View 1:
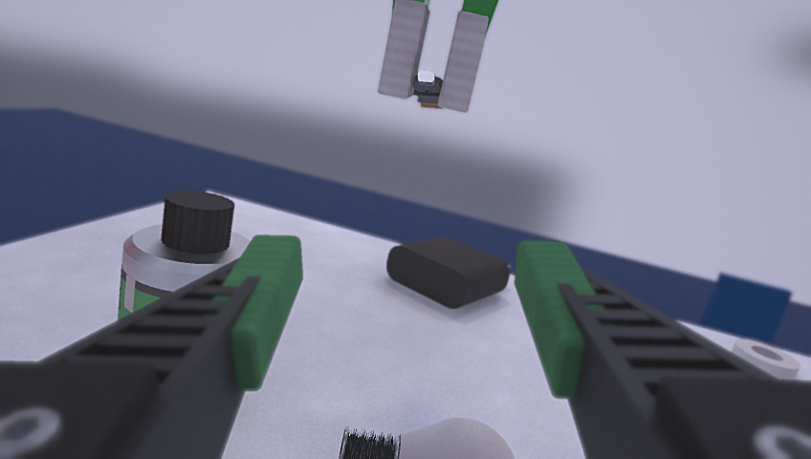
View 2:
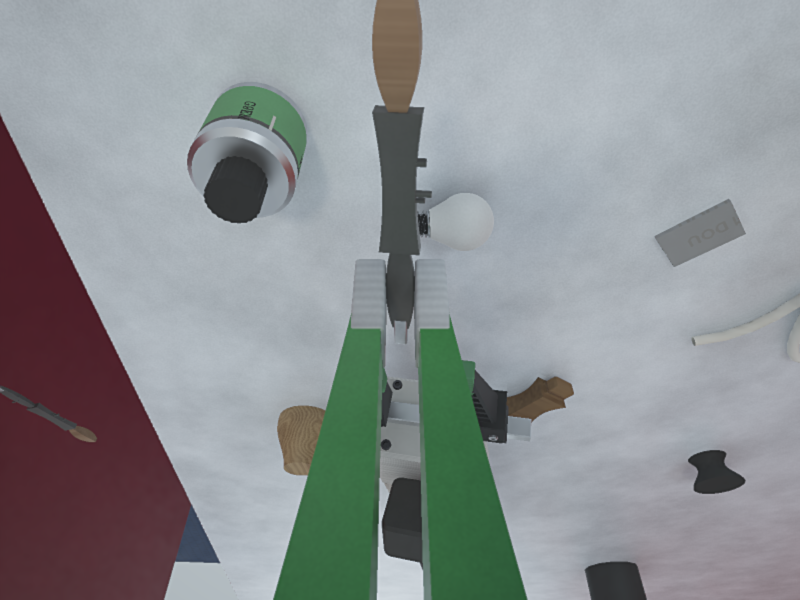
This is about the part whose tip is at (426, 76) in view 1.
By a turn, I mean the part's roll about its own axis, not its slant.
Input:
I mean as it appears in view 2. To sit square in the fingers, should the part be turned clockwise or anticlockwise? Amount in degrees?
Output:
8 deg anticlockwise
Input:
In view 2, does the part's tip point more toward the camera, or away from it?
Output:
Away
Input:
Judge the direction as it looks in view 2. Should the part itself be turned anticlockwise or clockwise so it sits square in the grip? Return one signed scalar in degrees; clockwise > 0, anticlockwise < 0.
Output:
-8
